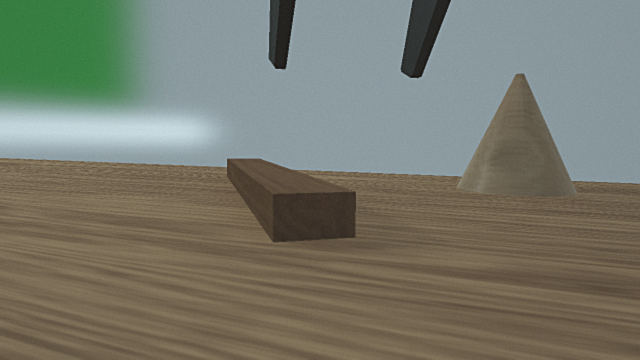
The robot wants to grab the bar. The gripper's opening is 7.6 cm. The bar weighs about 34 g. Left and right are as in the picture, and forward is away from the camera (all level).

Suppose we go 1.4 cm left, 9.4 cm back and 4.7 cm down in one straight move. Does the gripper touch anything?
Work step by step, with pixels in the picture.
Path of the gripper's tip: [347, 70] to [323, 160]
Height above the table: 6.6 cm to 1.9 cm
Nothing is in the way.
Answer: No
